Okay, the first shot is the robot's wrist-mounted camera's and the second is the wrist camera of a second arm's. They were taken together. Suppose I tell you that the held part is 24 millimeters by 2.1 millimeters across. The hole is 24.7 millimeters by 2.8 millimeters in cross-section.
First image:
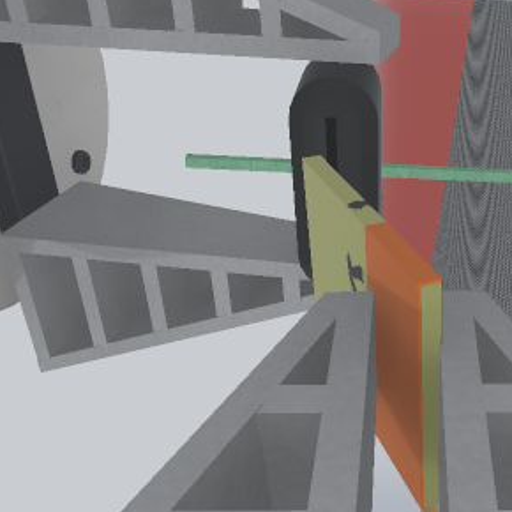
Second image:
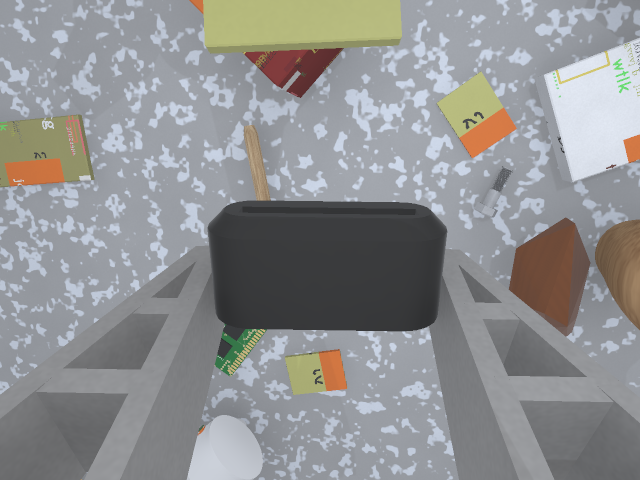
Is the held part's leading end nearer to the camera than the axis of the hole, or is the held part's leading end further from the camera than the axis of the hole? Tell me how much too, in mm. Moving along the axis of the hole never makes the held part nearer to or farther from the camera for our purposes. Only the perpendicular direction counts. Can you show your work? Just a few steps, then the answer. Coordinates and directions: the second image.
The second image: leading end at (304, 46), hole at (328, 210)
The first image: leading end at (318, 253), hole at (328, 200)
Let g be the gap along the axis, d the offset away from the second image's camera, and s the offset to the right in the second image
s ≈ -3.2 mm
In the second image it looks 20.3 mm out along the axis: 0.95 g + 0.3 d + 0.01 s = 20.3
In the first image it looks 0.1 mm across the axis (right is positive): 0.97 d + 0.25 s = 0.1
Solving: g = 21.1 mm, d = 0.9 mm
So: Further, 0.9 mm

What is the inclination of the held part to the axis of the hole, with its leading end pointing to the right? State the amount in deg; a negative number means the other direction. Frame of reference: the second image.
+3

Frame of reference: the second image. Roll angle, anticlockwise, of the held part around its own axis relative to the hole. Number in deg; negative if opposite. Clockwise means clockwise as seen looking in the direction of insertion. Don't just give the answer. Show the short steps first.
Across its leading end, its midline runs from (207, 50) to (400, 42)
Matched to the hole, that would run from (207, 51) to (401, 41)
So it's rolled about 1° anticlockwise
So: +1

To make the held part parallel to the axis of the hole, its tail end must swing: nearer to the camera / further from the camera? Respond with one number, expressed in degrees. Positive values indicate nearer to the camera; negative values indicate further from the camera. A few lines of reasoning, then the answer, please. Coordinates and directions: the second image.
If it were straight, the held part would be seen about 93° from end-on
It's seen about 116° from end-on
Its tail end leans 116 - 93 = 23° further from the camera, so its leading end points nearer to the camera
So: +23

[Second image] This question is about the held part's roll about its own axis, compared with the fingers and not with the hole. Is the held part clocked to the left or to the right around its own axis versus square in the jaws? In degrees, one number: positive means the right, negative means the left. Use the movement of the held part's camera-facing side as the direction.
+1
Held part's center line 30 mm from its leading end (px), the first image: (422, 392)
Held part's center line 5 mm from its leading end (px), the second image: (302, 6)
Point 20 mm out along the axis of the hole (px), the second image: (330, 55)
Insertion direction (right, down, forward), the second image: [-0.01, 0.93, 0.36]
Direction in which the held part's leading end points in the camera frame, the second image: [0.05, 1.00, -0.04]
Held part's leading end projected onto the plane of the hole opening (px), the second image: (305, 208)
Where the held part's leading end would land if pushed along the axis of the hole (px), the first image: (333, 179)
